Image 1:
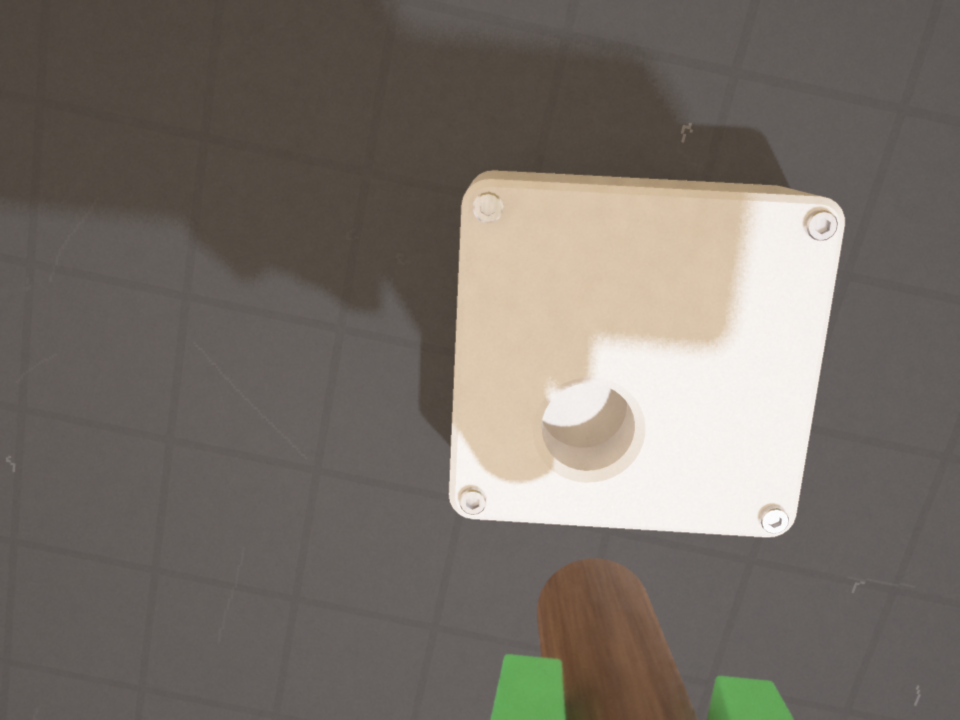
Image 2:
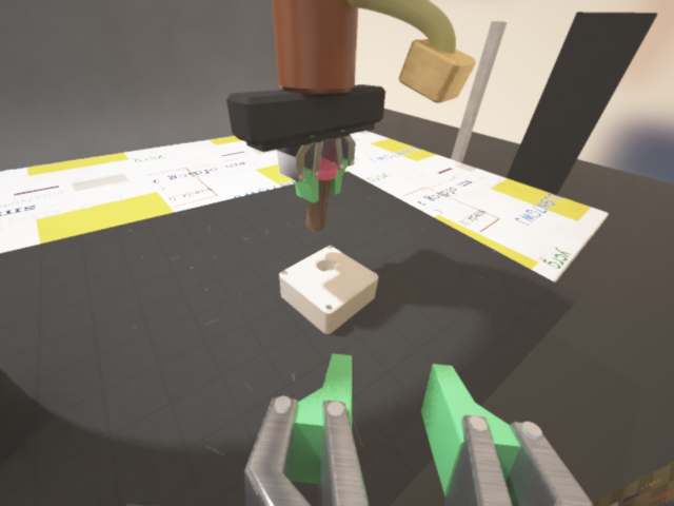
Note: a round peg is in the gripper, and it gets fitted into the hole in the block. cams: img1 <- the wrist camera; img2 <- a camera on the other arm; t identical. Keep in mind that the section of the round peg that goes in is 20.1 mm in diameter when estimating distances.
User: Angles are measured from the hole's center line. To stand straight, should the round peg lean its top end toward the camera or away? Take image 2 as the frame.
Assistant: away
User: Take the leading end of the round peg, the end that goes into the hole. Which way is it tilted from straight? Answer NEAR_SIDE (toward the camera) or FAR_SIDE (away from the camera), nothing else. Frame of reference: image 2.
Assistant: FAR_SIDE
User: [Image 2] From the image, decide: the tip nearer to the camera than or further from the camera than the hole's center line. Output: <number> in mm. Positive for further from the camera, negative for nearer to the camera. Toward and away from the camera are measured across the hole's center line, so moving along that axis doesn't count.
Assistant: 14.4
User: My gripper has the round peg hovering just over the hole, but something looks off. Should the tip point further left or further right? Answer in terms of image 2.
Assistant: Further right.
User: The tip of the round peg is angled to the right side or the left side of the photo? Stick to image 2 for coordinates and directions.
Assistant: It is angled to the left side.
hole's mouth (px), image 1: (589, 431)
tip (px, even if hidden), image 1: (592, 608)
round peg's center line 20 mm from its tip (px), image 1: (606, 665)
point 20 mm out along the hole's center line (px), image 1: (597, 467)
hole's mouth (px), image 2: (325, 264)
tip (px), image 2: (315, 226)
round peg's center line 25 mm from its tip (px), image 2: (317, 206)
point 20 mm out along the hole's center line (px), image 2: (326, 249)
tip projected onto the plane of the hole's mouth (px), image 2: (314, 255)
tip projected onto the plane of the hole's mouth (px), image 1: (576, 510)
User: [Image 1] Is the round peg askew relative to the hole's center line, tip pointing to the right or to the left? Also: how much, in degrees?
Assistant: left, 2°
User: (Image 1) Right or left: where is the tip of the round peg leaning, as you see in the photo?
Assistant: left
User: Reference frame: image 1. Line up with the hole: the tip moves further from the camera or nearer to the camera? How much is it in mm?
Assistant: nearer, 18.2 mm
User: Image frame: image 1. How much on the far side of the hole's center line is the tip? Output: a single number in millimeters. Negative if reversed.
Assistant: 18.2
